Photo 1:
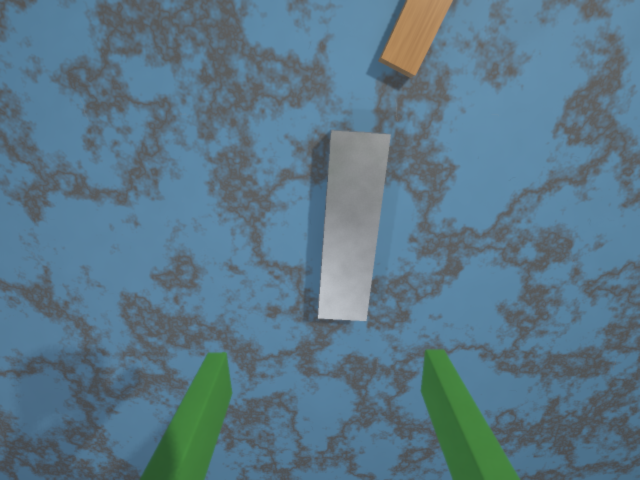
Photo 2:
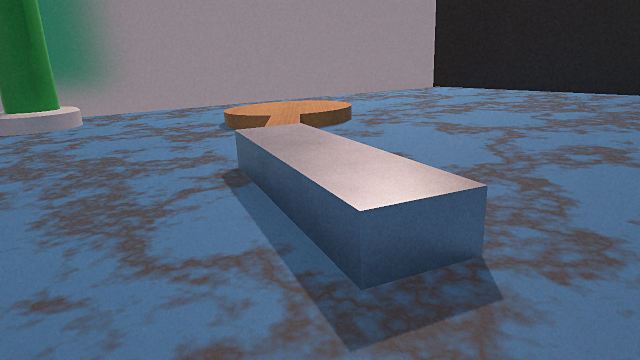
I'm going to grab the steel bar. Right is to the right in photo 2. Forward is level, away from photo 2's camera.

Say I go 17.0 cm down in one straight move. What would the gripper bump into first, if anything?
The steel bar
